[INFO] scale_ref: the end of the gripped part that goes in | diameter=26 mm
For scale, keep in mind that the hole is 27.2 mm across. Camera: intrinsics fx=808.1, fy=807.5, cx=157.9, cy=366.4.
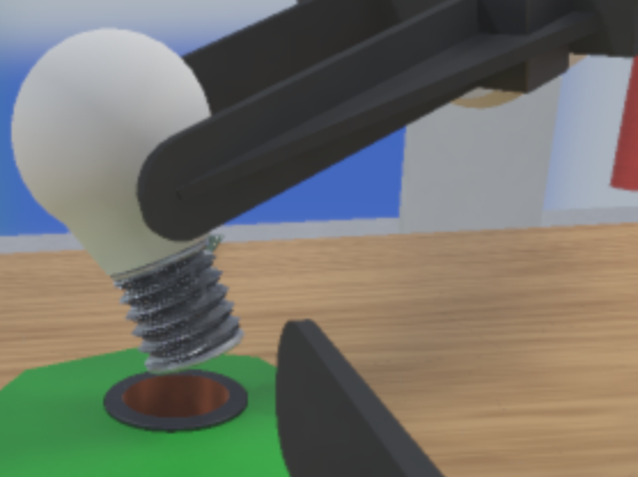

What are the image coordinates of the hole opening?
x=175, y=394
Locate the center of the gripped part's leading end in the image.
x=196, y=353
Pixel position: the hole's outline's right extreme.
x=228, y=393
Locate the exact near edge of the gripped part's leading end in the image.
x=195, y=366
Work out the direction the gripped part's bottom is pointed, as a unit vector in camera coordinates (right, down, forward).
[0.36, 0.90, 0.23]
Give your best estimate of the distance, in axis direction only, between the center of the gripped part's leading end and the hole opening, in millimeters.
13.9 mm
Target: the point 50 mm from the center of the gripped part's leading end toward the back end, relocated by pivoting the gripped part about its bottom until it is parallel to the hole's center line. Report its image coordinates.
x=193, y=141
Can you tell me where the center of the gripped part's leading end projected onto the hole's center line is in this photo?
x=174, y=344
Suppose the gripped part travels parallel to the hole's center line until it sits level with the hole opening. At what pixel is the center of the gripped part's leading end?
x=197, y=405
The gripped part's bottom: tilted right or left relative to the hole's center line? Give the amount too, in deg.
Right, 19 degrees
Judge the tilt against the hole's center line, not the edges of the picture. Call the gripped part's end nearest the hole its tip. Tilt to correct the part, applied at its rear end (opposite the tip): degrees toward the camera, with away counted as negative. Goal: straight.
7°
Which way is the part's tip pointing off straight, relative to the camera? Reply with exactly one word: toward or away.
toward
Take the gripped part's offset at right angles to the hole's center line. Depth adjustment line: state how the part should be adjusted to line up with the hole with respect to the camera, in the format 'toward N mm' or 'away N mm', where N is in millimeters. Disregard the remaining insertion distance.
away 6.8 mm
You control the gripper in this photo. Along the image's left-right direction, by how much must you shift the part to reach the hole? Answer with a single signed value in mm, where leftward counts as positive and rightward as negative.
+5.5 mm
